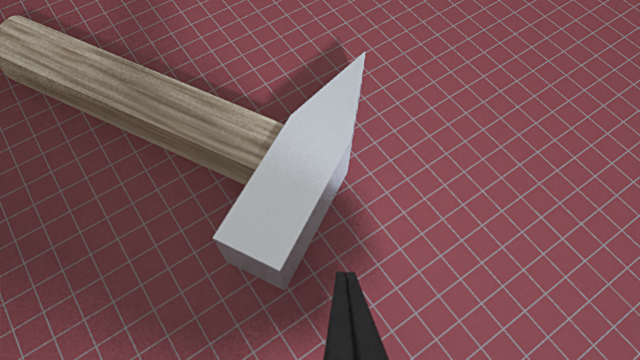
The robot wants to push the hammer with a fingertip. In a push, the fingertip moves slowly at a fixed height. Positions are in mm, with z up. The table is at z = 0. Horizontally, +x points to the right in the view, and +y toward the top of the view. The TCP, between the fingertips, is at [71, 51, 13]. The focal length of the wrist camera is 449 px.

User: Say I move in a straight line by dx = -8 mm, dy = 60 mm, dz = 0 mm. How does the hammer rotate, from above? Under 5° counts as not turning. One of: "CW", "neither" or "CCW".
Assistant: CCW

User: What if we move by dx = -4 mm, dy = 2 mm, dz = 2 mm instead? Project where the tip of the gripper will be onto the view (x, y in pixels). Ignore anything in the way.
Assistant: [335, 279]

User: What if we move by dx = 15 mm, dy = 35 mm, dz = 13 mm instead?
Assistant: [383, 185]

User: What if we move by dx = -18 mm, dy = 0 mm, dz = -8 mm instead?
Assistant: [296, 291]

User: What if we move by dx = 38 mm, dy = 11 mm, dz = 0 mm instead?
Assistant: [444, 258]

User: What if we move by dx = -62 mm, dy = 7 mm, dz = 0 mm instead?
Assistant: [178, 268]
